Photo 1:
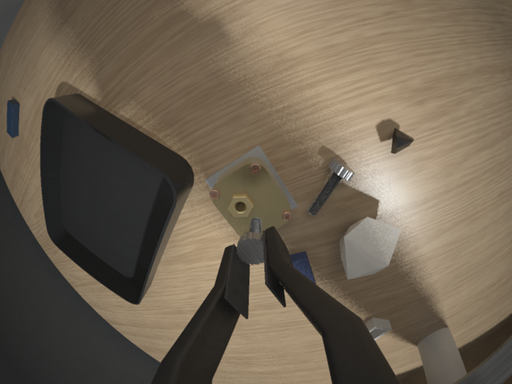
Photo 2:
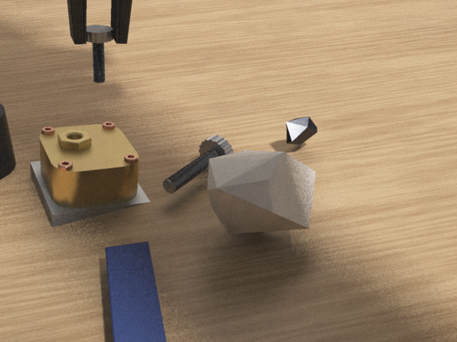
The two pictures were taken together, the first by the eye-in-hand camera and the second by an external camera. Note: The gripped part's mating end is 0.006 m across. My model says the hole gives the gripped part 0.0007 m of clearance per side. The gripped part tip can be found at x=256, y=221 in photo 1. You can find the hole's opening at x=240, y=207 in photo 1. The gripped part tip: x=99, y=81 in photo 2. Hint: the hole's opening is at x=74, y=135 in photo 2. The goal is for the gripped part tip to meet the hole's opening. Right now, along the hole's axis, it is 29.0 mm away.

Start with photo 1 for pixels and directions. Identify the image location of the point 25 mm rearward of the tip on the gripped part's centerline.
x=253, y=250

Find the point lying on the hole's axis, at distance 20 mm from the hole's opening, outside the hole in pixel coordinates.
x=237, y=222

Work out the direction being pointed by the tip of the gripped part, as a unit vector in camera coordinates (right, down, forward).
[0.05, -0.36, 0.93]

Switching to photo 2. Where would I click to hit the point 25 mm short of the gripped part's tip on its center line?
x=97, y=31

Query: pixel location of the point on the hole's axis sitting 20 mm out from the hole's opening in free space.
x=74, y=99

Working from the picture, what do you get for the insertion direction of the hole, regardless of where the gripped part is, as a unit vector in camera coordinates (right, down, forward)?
[-0.10, 0.88, 0.46]

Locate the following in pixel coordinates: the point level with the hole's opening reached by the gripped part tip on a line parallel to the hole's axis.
x=98, y=134

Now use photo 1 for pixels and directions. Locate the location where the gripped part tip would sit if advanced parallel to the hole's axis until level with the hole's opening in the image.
x=256, y=199

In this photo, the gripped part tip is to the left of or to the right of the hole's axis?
right

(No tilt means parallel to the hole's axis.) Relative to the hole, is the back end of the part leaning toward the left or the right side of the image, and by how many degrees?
Toward the left side, 3 degrees

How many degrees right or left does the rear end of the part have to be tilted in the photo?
3° right.

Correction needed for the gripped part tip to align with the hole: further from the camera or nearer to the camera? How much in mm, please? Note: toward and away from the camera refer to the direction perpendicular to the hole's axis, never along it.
further, 7 mm
